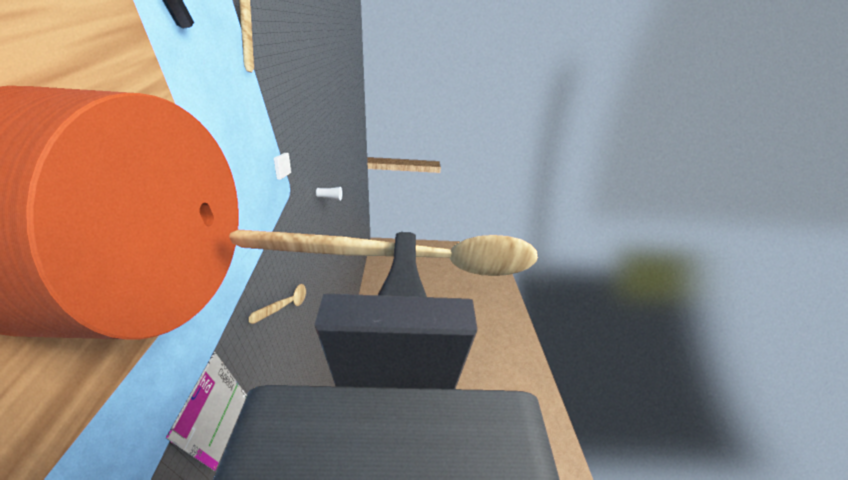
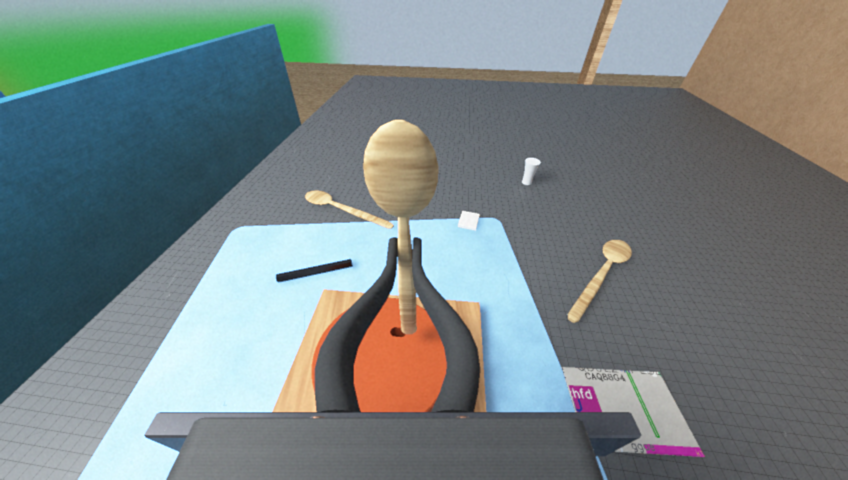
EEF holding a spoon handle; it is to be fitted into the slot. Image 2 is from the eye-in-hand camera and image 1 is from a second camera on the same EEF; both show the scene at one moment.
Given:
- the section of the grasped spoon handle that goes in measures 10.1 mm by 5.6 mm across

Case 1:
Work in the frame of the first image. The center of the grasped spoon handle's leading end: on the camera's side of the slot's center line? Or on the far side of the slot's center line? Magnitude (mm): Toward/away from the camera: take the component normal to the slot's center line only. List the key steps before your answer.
The first image: leading end at (232,238), slot at (206,214)
The second image: leading end at (409,332), slot at (398,332)
Let g be the gap along the axis, d the offset away from the first image's camera, and s the offset downward in the first image
s ≈ 10.5 mm
In the first image it looks 10.0 mm out along the axis: 0.84 g + 0.55 d - 0.02 s = 10.0
In the second image it looks 7.3 mm across the axis (right is positive): 0.77 d + 0.64 s = 7.3
Solving: g = 11.7 mm, d = 0.8 mm
Answer: far side, 0.8 mm
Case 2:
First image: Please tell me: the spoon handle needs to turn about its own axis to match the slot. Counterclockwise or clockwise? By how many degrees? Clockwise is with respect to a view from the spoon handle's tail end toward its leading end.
clockwise, 6 degrees
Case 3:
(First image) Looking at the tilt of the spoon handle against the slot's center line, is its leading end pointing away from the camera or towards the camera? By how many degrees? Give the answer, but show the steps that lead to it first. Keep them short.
Leading end at (232,238)
50 mm back along its center line: (338,245)
If it were straight, that would be at (339,242)
The difference has a component of 0.8 px towards the camera
At about 0.48 px/mm, that's 0.8 / 0.48 = 1.7 mm
Its tail end leans asin(1.7 / 50) = 2° that way, so its leading end points away from the camera
Answer: away, 2 degrees
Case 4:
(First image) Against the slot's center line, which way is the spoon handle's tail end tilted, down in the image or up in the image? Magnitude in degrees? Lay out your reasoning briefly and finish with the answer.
Leading end at (232,238)
50 mm back along its center line: (338,245)
If it were straight, that would be at (339,242)
The difference has a component of 2.8 px down in the image
At about 2.09 px/mm, that's 2.8 / 2.09 = 1.3 mm
Its tail end leans asin(1.3 / 50) = 1° that way, so its leading end points up in the image
Answer: down, 1 degree
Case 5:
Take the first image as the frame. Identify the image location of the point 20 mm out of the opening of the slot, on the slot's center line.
(250,216)
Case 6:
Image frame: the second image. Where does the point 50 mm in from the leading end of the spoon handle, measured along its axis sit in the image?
(407,289)
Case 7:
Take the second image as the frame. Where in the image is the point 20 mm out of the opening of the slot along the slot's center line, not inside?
(397,316)
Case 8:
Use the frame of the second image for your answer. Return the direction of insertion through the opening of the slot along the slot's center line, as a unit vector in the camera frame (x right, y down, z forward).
[0.00, 0.74, 0.67]
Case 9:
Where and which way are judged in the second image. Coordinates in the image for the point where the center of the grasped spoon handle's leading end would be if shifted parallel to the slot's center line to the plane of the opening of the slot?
(409,340)
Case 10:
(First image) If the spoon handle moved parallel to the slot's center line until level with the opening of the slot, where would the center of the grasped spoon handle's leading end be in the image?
(206,237)
